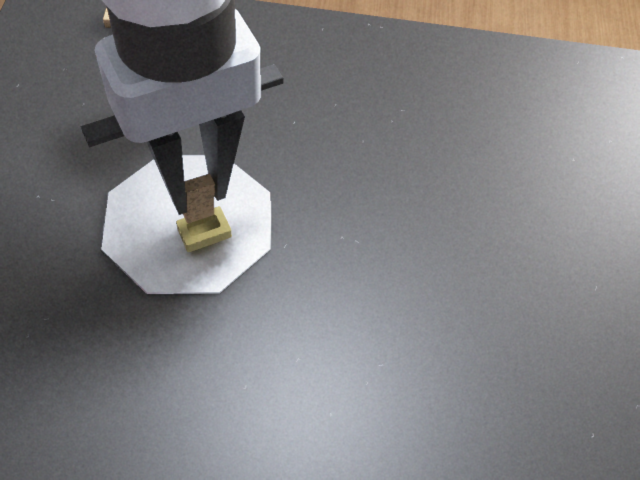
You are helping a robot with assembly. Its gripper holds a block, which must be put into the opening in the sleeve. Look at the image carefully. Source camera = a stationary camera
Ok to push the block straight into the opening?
Not yet. Swing the block's upper end 4° left, pivoting on its tip. Move the block 2.5 mm right and 5.1 mm to the near side. Then push it straight in.
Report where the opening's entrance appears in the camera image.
(203, 225)
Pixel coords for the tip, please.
(198, 214)
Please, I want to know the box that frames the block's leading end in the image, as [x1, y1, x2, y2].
[182, 204, 215, 223]
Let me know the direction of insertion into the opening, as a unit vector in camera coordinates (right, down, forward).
[-0.06, 0.52, 0.85]
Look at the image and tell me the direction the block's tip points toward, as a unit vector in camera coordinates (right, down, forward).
[-0.12, 0.55, 0.83]
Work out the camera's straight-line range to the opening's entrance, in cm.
57.9 cm
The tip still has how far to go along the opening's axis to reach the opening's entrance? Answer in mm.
8.3 mm
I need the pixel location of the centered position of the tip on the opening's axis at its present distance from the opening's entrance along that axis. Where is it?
(202, 219)
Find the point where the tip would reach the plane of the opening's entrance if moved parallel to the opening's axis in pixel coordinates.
(199, 220)
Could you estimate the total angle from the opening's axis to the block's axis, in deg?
4°
